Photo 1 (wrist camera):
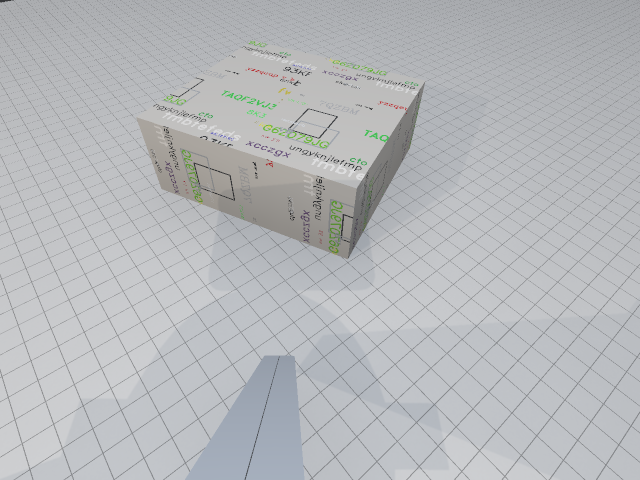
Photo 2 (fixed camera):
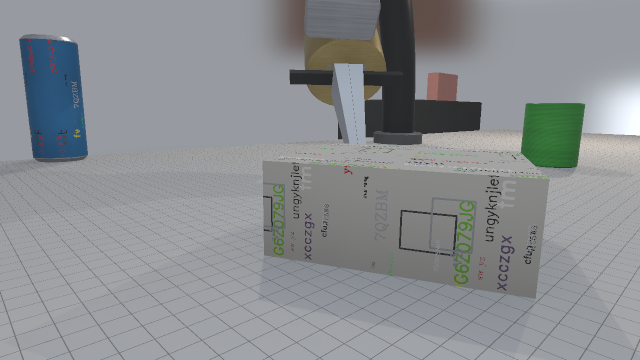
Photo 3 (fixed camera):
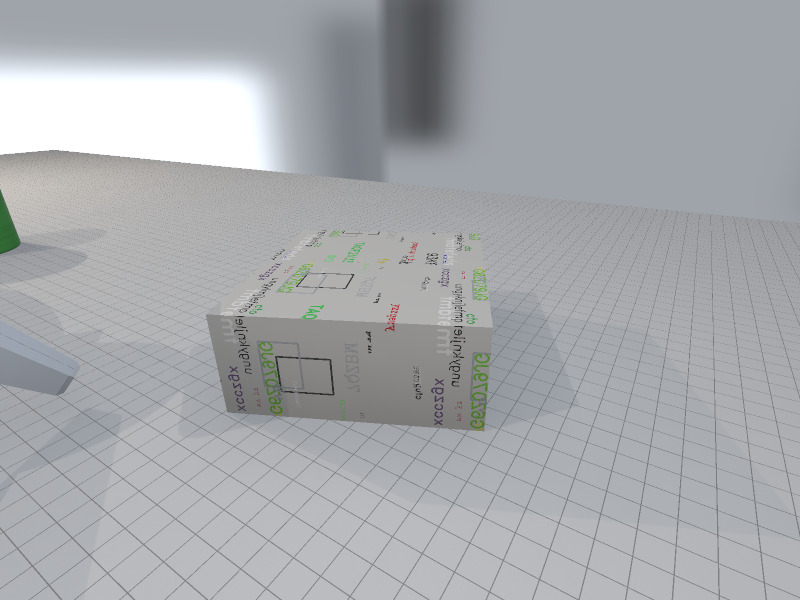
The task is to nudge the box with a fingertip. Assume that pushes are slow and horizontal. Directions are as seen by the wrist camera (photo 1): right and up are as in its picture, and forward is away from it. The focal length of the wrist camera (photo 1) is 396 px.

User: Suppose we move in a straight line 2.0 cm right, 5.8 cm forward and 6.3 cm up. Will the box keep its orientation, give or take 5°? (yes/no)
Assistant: no
